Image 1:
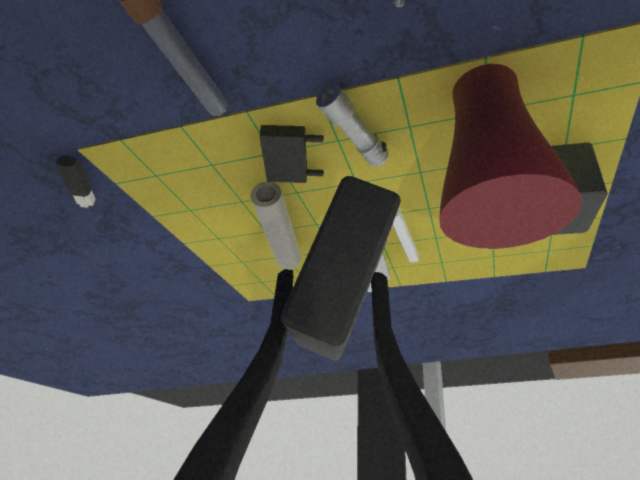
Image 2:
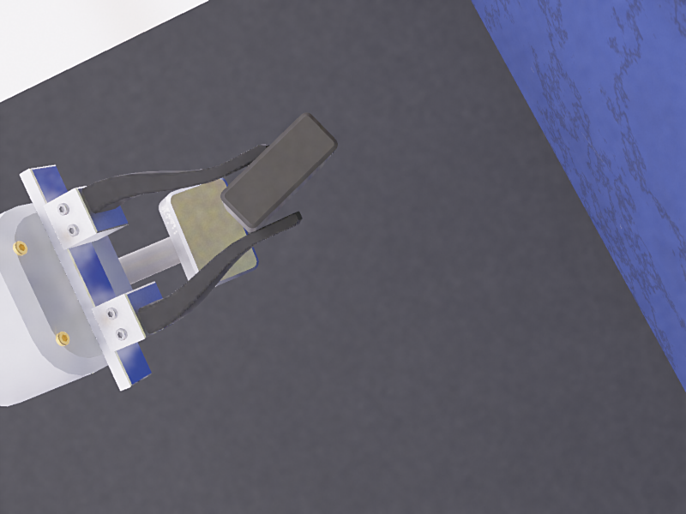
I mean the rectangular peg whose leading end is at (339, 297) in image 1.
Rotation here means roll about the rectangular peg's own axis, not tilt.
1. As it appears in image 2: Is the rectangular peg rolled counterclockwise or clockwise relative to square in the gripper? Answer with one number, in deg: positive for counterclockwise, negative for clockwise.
21
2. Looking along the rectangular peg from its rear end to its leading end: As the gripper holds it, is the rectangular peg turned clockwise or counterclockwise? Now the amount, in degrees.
clockwise, 21°
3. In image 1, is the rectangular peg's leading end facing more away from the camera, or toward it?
away
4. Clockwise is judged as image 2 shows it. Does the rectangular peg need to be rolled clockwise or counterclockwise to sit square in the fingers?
clockwise
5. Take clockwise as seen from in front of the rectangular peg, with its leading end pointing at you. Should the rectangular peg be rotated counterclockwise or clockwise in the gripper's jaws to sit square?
clockwise
